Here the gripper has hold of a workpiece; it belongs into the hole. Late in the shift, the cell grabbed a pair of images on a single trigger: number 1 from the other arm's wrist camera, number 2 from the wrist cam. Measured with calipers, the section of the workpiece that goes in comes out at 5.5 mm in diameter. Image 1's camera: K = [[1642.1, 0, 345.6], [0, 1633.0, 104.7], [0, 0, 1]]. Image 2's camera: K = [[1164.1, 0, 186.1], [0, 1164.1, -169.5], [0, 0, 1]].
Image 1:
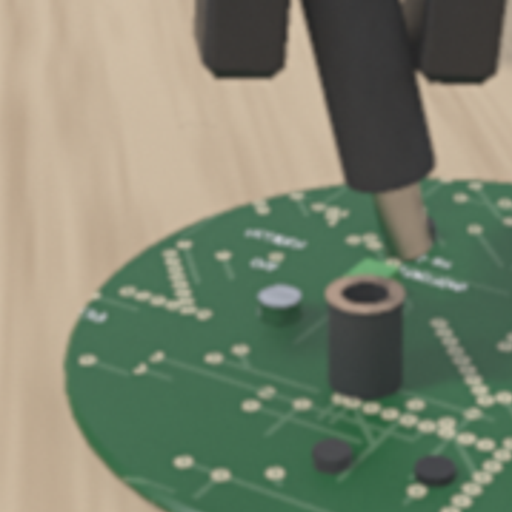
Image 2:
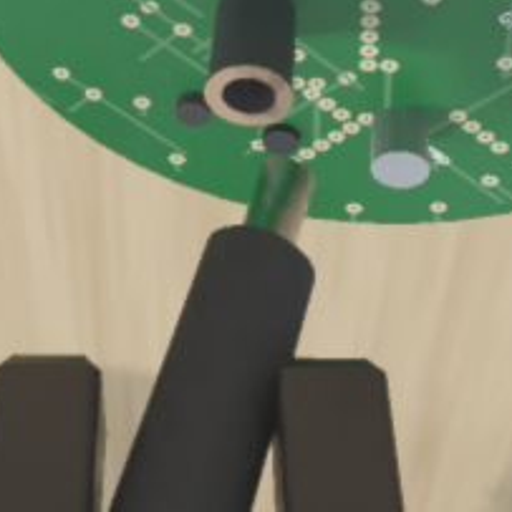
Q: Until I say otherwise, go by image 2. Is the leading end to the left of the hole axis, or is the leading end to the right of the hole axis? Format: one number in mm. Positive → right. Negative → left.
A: +4.7

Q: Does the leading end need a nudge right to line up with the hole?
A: No

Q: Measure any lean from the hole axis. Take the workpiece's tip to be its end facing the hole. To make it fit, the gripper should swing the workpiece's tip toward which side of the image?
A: Left

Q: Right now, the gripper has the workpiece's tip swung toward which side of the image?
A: Right

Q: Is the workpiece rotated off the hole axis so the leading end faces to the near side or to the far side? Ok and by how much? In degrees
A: 0 degrees

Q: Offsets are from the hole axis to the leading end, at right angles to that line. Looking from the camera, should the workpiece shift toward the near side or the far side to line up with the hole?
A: Near side

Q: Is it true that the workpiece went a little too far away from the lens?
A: Yes

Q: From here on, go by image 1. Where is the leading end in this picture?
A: (409, 253)

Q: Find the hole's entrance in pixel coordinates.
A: (365, 293)

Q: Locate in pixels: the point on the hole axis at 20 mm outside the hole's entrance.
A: (364, 138)

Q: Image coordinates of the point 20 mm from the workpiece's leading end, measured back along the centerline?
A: (373, 99)

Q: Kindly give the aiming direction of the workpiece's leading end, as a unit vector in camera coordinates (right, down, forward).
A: [0.22, 0.89, 0.40]

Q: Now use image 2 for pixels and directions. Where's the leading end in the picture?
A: (289, 169)

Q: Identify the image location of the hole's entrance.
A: (248, 96)

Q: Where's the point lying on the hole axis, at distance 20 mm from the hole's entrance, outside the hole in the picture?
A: (233, 268)

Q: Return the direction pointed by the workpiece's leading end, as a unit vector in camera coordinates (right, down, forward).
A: [0.32, -0.57, 0.76]

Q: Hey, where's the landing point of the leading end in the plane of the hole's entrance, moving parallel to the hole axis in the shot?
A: (292, 119)

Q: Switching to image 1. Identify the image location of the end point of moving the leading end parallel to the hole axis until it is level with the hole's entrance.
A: (409, 302)
